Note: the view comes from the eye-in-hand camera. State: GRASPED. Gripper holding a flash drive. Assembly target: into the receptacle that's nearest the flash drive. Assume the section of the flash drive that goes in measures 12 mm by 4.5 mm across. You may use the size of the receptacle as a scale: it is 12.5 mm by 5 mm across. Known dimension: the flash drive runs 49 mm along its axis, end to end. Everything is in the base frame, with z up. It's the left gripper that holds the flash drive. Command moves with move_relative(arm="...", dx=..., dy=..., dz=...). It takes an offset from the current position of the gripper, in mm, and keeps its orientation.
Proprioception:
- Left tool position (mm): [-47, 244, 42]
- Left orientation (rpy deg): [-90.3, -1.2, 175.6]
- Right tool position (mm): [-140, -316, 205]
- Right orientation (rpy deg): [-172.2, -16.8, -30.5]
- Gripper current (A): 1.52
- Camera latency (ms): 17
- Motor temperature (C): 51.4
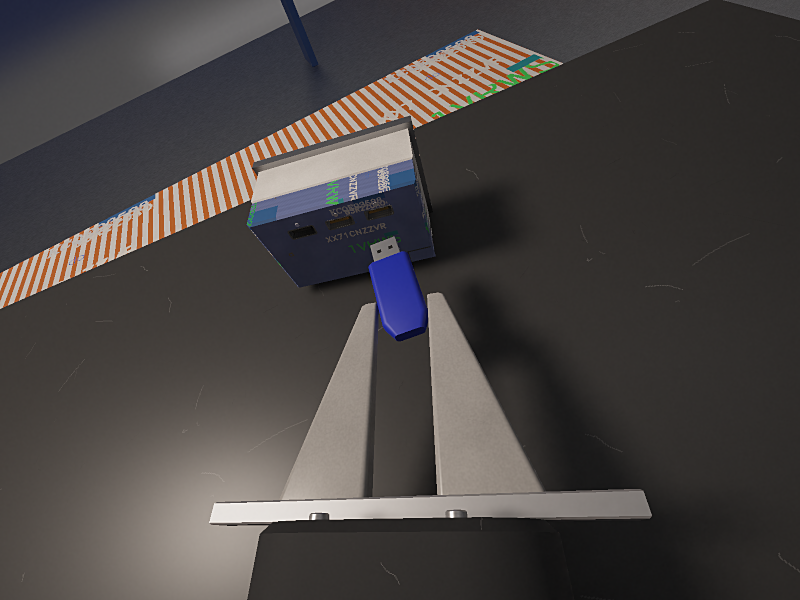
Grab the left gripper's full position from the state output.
[-47, 244, 42]
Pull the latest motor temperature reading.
51.4 C
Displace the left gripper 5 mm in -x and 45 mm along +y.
move_relative(arm="left", dx=-5, dy=45, dz=0)
